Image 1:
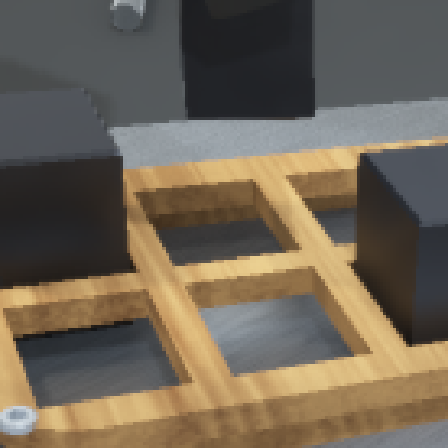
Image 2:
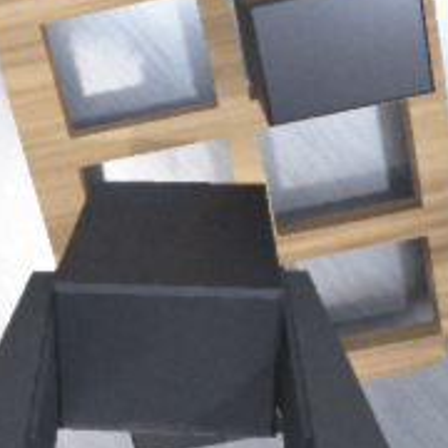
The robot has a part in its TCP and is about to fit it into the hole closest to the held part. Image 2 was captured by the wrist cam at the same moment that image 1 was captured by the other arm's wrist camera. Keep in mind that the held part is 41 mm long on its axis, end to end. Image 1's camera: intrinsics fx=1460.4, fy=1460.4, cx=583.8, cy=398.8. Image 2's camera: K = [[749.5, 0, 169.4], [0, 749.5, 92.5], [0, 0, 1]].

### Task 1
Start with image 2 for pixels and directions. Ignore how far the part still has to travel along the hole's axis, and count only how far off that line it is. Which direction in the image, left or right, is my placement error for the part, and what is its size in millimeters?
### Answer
Right, 3.3 mm
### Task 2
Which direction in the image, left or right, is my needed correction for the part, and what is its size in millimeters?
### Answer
Left, 3.3 mm
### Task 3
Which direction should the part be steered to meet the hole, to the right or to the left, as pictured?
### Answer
It should be steered to the left.
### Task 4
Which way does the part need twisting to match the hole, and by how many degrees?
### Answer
Counterclockwise, 12°
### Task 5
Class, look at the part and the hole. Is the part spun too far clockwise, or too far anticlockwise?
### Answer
clockwise
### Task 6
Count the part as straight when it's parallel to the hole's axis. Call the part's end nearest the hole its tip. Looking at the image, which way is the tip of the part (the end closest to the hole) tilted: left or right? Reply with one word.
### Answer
right
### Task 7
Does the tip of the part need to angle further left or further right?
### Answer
Further left
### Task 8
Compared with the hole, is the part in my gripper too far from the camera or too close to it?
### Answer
It's too close to the camera.
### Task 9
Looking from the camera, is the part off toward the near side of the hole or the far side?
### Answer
Near side
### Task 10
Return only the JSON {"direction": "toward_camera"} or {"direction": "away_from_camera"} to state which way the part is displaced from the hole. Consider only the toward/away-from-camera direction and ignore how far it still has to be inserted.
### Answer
{"direction": "toward_camera"}
